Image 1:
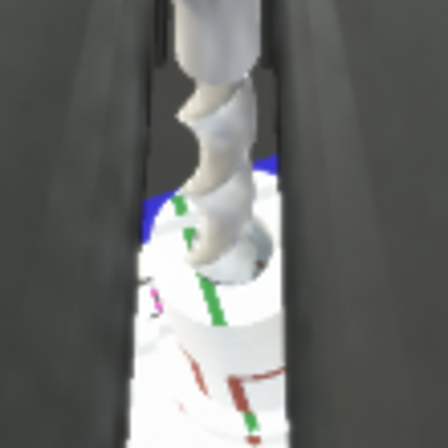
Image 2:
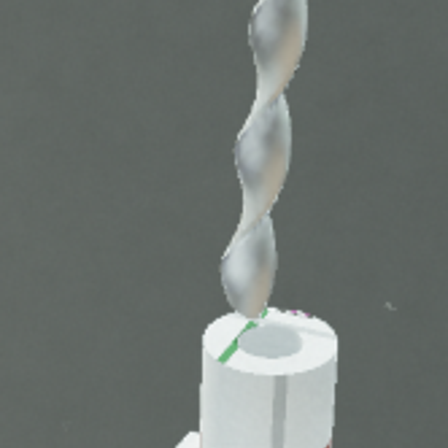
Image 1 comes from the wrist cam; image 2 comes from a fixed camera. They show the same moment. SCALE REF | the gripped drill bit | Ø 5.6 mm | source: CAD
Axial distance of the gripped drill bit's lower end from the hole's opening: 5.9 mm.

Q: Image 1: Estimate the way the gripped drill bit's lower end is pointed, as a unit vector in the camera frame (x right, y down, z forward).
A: [-0.04, 0.52, 0.85]
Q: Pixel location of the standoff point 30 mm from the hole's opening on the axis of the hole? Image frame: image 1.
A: [183, 78]
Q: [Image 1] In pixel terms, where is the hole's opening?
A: [232, 246]
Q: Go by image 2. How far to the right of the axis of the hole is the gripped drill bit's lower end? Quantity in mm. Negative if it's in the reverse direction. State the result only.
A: -3
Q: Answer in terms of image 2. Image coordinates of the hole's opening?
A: [270, 340]
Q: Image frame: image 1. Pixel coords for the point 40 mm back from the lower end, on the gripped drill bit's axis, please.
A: [217, 51]
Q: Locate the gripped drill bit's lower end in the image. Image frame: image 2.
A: [243, 304]
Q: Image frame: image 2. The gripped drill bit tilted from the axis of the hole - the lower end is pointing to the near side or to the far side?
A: Far side
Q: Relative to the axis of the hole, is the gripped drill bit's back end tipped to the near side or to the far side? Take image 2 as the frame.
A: Near side
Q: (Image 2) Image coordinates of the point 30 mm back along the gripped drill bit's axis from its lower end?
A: [275, 50]
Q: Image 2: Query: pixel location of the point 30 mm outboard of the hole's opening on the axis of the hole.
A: [283, 74]
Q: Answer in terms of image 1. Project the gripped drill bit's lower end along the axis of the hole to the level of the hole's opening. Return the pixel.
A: [227, 295]
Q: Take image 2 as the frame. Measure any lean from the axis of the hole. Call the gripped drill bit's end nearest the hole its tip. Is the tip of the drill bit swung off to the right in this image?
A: No.
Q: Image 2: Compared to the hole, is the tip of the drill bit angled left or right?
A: Left.
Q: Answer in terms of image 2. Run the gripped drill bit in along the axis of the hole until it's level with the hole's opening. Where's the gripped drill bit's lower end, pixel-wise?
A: [241, 354]
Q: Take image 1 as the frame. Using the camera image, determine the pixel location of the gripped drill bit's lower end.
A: [218, 266]
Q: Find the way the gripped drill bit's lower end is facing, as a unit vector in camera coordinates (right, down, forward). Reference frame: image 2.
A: [-0.03, 0.74, 0.67]
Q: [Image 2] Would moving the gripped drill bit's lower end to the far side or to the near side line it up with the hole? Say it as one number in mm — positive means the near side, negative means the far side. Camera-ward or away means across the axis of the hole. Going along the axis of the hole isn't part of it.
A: -3
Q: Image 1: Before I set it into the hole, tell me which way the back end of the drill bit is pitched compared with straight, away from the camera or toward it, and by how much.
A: Toward the camera by 5°
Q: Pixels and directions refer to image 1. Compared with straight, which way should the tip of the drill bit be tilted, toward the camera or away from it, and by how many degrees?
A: Toward the camera, 5°
